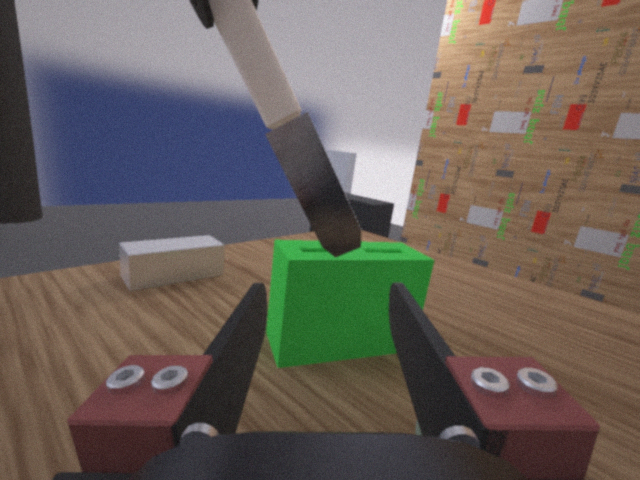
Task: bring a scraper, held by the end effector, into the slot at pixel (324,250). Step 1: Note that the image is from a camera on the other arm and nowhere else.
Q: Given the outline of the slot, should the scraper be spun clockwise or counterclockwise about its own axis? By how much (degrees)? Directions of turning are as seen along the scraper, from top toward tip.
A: Counterclockwise, 24.9°
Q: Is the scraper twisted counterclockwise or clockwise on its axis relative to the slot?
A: Clockwise
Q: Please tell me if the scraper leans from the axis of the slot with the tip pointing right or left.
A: Right
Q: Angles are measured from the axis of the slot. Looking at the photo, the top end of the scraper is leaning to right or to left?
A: left
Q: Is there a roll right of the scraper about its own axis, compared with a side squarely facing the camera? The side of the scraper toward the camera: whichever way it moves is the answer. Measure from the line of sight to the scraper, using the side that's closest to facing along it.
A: No
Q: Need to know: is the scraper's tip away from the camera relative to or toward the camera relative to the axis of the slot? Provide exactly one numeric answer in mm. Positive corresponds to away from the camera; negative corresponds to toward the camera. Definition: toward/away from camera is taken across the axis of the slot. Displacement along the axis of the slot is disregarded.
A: -13.4
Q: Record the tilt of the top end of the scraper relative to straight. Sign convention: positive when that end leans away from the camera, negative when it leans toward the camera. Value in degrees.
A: -4.8°
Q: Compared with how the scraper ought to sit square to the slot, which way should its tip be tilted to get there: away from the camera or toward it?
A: Toward it
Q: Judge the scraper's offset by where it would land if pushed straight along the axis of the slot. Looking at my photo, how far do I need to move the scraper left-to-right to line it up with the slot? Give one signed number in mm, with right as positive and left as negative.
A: -12.4 mm
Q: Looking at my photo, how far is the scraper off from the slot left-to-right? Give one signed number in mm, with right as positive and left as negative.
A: +12.4 mm
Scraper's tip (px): (348, 252)
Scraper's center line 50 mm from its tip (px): (302, 158)
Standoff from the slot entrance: 4.7 mm
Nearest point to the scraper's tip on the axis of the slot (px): (325, 241)
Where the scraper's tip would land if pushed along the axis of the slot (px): (346, 261)
